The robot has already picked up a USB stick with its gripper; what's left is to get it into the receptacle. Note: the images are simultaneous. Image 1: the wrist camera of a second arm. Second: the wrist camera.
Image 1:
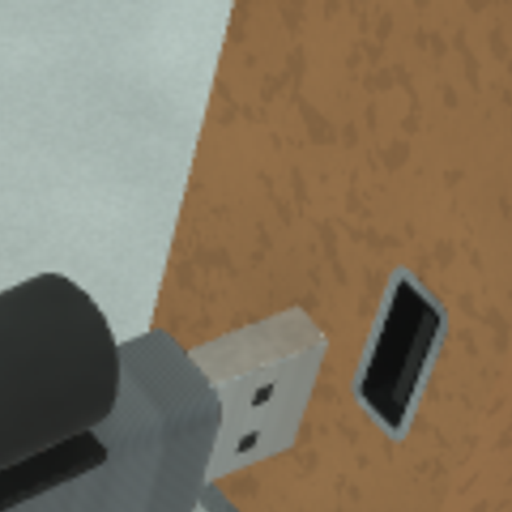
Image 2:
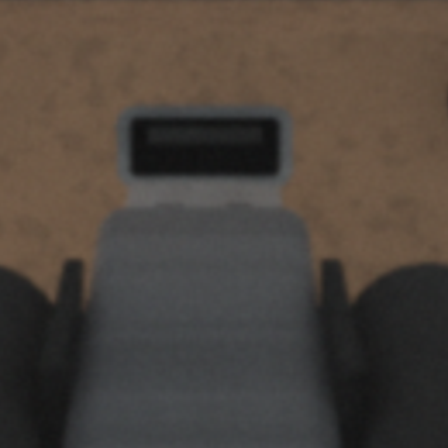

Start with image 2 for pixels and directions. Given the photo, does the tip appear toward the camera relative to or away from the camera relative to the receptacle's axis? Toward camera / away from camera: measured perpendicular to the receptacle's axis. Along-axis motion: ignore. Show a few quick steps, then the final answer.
Image 2: tip at (204, 208), receptacle at (204, 147)
Image 1: tip at (296, 377), receptacle at (399, 356)
Let g be the gap along the axis, d the offset away from image 2's camera, and s the offset to the right in image 2
s ≈ 0.0 mm
In image 2 it looks 4.9 mm out along the axis: 0.29 g + 0.96 d = 4.9
In image 1 it looks 7.9 mm out along the axis: 0.81 g + 0.33 d + 0.49 s = 7.9
Solving: g = 8.8 mm, d = 2.5 mm
So: Away
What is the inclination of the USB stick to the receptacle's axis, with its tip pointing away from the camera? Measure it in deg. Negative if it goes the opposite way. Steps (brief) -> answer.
If it were straight, the USB stick would be seen about 19° from end-on
It's seen about 22° from end-on
Its rear end leans 22 - 19 = 3° away from the camera, so its tip points toward the camera
So: -3
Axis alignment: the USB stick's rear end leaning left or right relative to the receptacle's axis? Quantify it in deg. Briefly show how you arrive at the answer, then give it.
Tip at (204, 208)
30 mm back along its center line: (202, 383)
If it were straight, that would be at (204, 366)
The difference has a component of 1.7 px left
At about 15.91 px/mm, that's 1.7 / 15.91 = 0.1 mm
Its rear end leans asin(0.1 / 30) = 0° that way
So: 0 deg
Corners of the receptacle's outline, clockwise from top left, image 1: (401, 275), (442, 317), (397, 432), (359, 392)
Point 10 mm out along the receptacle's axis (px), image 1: (302, 400)
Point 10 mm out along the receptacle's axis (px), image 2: (204, 185)
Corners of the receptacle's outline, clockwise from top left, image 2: (128, 117), (281, 117), (280, 177), (129, 177)
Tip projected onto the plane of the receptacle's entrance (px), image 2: (204, 174)
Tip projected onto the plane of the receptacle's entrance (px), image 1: (382, 337)
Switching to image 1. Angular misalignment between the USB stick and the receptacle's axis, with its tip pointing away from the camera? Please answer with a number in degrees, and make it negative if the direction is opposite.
-1
